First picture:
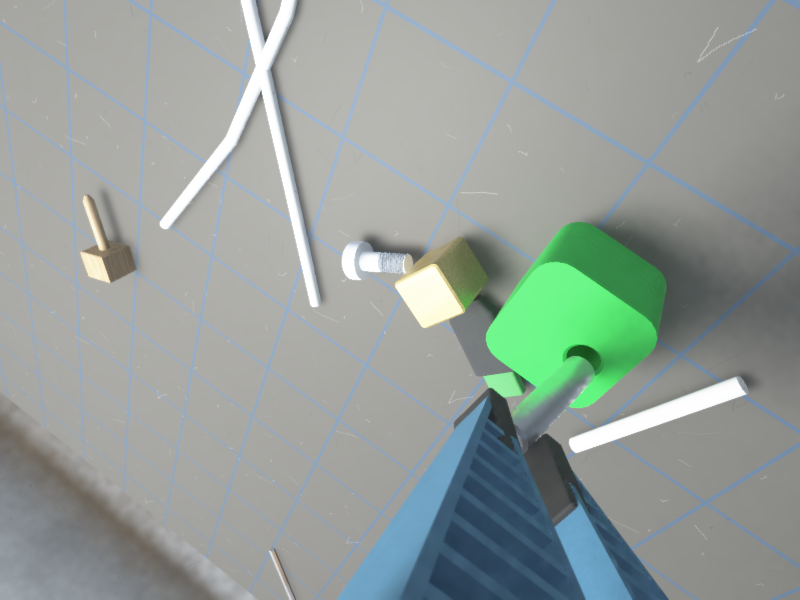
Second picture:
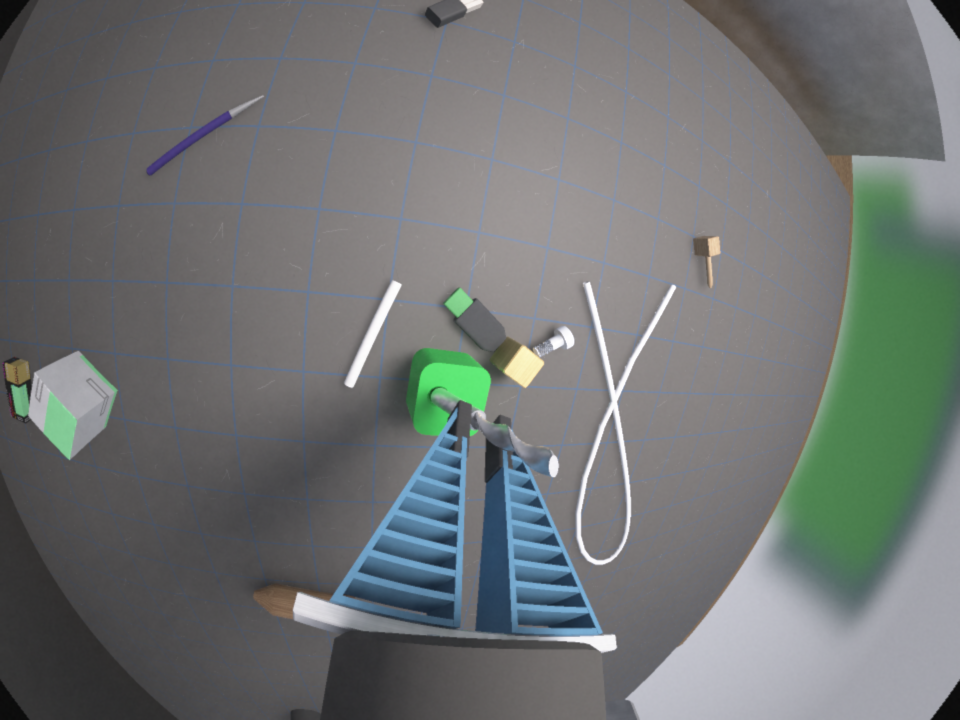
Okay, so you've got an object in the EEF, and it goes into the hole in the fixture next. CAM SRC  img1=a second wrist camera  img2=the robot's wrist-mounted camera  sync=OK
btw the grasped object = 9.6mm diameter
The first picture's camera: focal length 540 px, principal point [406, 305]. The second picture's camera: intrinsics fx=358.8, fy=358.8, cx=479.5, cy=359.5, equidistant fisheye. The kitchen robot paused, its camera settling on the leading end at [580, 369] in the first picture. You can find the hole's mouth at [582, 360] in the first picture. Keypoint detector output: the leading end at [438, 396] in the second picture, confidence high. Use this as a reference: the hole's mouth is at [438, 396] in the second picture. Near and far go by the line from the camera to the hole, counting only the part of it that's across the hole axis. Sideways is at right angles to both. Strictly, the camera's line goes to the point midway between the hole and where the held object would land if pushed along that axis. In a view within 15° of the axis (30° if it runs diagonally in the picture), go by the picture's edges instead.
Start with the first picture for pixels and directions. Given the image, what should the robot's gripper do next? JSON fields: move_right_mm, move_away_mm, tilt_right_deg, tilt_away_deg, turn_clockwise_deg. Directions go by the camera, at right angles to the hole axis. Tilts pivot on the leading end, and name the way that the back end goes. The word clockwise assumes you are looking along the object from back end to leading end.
{"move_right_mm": -0.3, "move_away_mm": -1.3, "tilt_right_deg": 15, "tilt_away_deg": 0, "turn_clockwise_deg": 0}
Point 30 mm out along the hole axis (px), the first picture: [559, 425]
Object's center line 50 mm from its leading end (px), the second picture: [492, 429]
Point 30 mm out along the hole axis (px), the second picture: [451, 420]
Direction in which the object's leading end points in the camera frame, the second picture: [-0.55, -0.20, 0.81]
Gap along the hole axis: 2.4 mm
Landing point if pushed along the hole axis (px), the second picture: [437, 394]
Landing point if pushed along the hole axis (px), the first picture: [582, 364]
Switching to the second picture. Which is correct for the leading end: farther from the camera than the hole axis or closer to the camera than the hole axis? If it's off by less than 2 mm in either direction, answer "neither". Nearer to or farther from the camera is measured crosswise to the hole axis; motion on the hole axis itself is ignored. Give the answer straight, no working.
neither
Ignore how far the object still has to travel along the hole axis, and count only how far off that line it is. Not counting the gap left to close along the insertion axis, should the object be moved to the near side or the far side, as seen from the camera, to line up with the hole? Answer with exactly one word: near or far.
far
